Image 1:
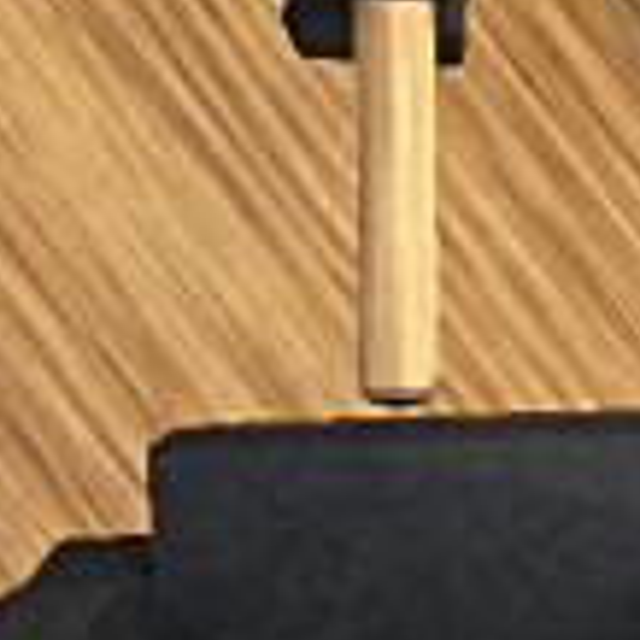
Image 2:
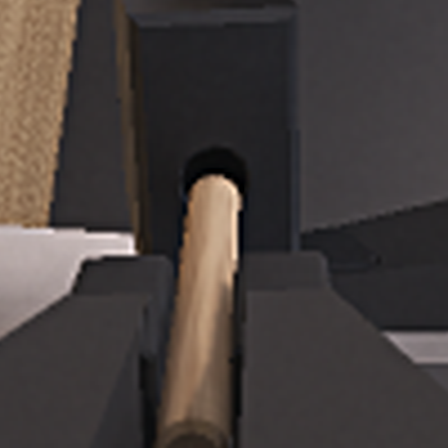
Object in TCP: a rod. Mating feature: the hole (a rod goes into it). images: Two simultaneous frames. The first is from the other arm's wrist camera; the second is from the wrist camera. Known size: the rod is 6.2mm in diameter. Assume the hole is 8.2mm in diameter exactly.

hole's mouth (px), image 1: (420, 418)
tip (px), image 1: (399, 403)
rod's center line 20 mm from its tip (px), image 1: (395, 153)
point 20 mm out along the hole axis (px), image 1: (410, 160)
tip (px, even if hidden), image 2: (214, 196)
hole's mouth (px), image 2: (214, 180)
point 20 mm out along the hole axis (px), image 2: (235, 241)
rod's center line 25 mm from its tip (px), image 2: (207, 276)
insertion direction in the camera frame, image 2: [-0.21, -0.36, 0.91]
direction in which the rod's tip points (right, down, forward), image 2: [-0.07, -0.35, 0.93]
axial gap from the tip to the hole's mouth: 1 mm
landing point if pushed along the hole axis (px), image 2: (213, 193)
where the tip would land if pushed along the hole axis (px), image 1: (399, 418)

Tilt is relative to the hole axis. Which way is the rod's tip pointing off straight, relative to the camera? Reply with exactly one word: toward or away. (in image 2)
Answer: away

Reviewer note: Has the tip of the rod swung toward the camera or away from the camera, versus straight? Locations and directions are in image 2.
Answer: The tip has swung 3° away from the camera.

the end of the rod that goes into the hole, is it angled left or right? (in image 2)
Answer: right

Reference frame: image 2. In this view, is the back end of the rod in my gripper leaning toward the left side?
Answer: Yes

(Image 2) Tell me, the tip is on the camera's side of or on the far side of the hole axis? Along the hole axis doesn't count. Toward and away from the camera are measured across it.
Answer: far side

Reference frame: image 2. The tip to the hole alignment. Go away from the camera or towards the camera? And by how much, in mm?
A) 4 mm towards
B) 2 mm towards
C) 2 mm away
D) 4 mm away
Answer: B

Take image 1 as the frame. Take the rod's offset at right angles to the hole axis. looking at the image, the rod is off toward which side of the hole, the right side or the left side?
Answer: the left side

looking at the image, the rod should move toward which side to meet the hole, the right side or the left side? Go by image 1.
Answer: the right side
